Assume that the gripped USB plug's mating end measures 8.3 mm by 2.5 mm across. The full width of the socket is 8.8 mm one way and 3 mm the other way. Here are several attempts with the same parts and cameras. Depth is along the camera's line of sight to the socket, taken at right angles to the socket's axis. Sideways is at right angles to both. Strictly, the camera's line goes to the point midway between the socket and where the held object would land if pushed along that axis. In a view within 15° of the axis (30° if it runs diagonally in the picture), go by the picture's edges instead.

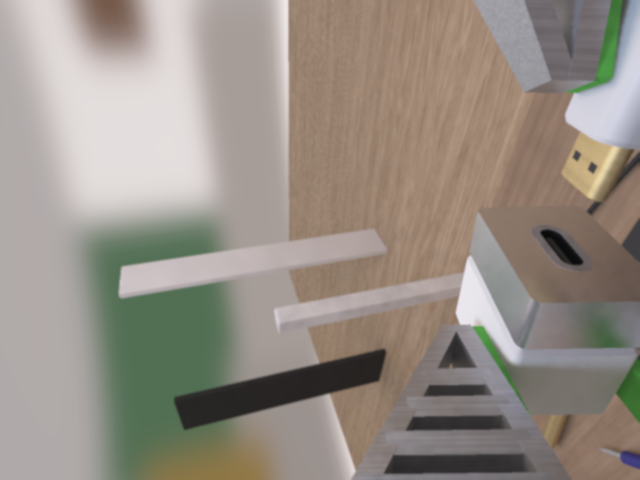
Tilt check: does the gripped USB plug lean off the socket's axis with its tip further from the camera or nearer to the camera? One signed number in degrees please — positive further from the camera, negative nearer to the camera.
-5
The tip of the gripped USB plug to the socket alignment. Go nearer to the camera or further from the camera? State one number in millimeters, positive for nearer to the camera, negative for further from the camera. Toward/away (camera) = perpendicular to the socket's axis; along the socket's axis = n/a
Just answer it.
0.1
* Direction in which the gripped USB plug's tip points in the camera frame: [-0.10, 0.83, 0.56]
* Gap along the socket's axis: 9.1 mm

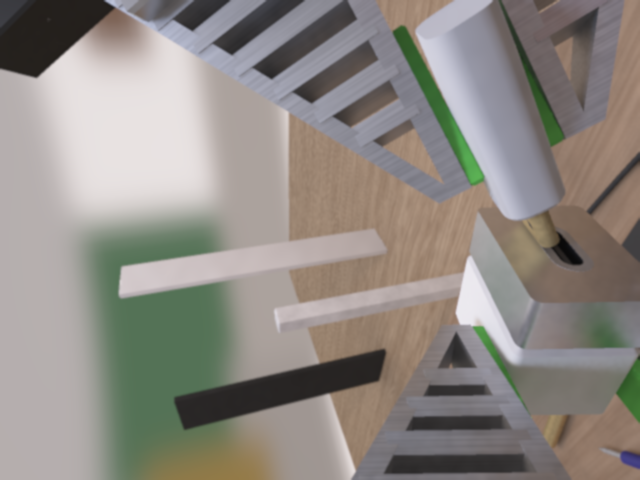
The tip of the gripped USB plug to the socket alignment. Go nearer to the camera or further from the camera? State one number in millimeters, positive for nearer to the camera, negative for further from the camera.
1.6
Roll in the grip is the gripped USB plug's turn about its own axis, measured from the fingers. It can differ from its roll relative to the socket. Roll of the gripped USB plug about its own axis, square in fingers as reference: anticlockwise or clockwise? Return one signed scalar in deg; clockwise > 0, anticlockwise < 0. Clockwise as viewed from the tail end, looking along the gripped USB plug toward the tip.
0
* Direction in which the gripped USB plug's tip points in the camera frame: [0.54, 0.70, 0.47]
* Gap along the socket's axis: 0.7 mm

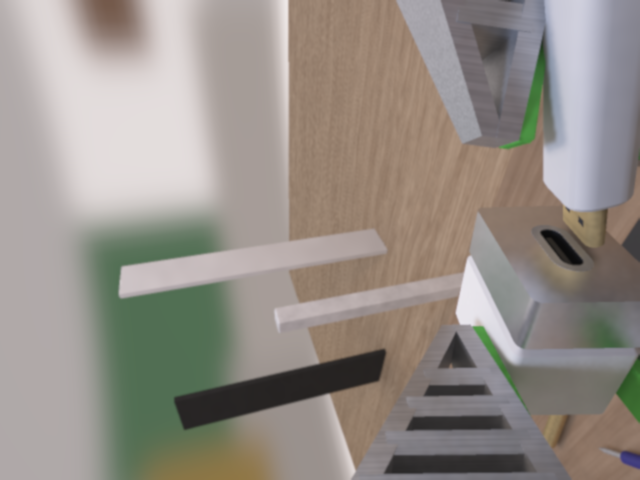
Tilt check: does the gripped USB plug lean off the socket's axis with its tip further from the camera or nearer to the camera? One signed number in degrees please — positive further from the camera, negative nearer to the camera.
10
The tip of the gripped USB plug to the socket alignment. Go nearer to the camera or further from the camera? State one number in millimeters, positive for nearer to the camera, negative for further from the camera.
4.0
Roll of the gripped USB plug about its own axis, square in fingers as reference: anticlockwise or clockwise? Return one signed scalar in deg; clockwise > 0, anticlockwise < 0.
0
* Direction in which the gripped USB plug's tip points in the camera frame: [0.30, 0.78, 0.55]
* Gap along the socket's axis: 1.0 mm

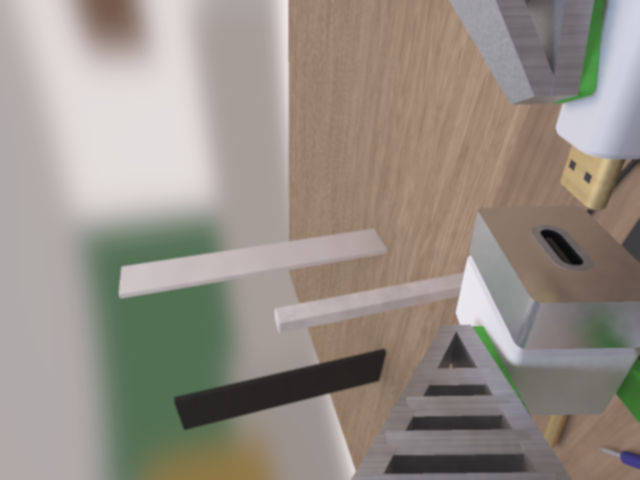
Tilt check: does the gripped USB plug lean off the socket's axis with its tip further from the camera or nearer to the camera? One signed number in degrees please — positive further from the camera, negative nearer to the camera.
0
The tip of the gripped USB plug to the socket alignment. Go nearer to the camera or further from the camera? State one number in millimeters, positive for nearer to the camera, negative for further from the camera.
0.0
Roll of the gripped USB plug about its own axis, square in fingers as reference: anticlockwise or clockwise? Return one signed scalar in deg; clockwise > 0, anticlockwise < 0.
0
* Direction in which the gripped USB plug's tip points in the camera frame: [0.03, 0.83, 0.56]
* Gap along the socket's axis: 8.1 mm

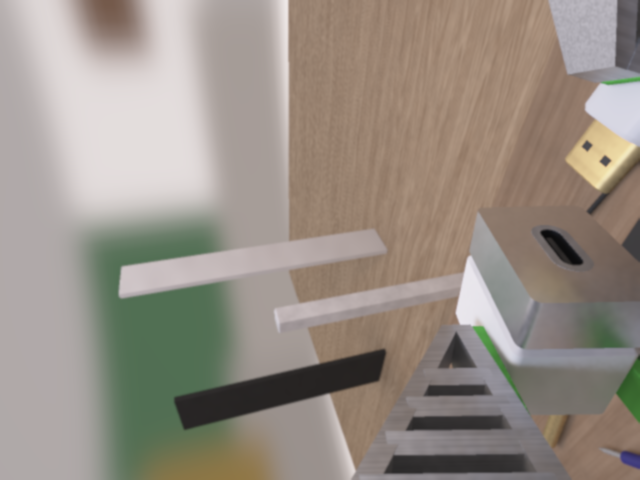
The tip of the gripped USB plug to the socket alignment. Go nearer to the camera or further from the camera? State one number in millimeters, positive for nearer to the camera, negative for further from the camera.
4.8
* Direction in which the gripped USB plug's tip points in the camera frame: [-0.28, 0.72, 0.63]
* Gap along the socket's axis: 8.7 mm

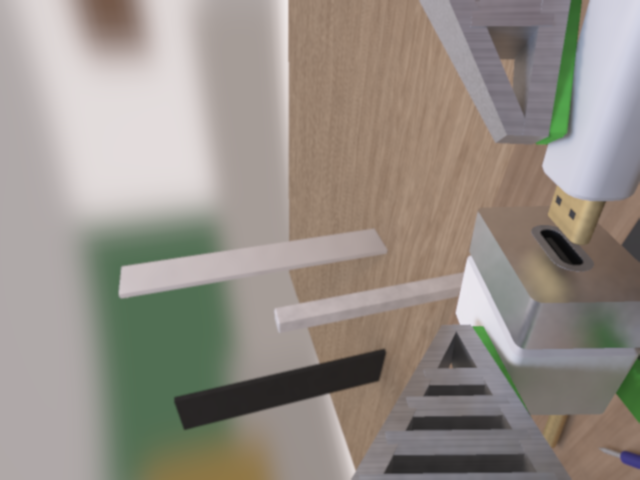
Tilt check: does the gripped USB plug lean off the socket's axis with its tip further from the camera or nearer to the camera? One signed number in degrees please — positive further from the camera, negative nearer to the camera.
0
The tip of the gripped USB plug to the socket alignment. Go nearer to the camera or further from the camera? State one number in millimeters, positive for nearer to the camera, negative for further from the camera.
0.0
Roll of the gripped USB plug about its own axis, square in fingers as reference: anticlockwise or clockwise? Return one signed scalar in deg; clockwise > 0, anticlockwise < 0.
-11
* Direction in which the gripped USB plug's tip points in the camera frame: [0.03, 0.83, 0.56]
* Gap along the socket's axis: 3.0 mm

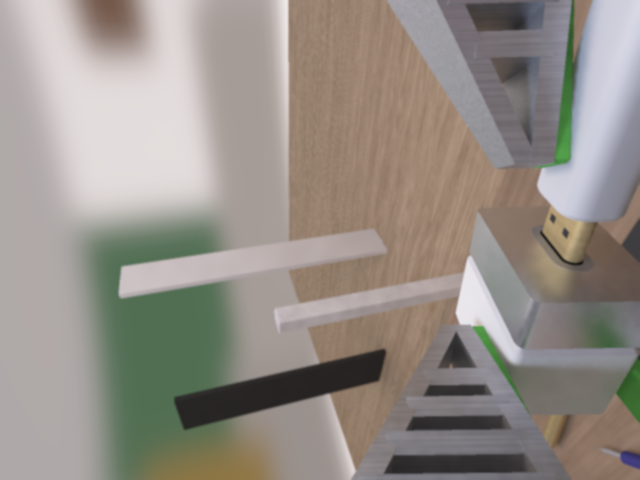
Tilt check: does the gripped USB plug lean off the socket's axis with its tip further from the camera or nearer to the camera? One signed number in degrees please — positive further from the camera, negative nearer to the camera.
0
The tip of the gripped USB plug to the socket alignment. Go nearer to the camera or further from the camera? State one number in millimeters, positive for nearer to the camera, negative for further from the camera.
0.0
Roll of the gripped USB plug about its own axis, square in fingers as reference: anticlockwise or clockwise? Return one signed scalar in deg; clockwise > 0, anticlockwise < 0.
0
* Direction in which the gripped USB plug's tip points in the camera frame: [0.03, 0.82, 0.57]
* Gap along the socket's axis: 0.1 mm

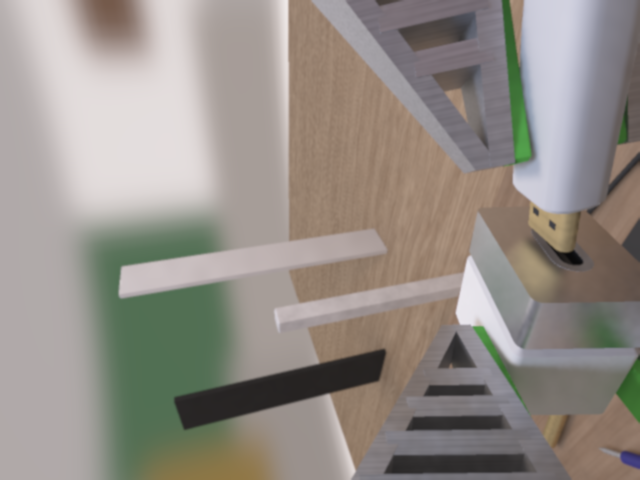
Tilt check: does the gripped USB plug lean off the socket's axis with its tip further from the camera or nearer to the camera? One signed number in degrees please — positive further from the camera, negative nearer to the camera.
6
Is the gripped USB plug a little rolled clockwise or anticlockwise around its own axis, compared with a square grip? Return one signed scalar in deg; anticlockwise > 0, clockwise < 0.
9
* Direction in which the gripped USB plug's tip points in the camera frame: [0.21, 0.80, 0.56]
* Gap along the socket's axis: 1.5 mm
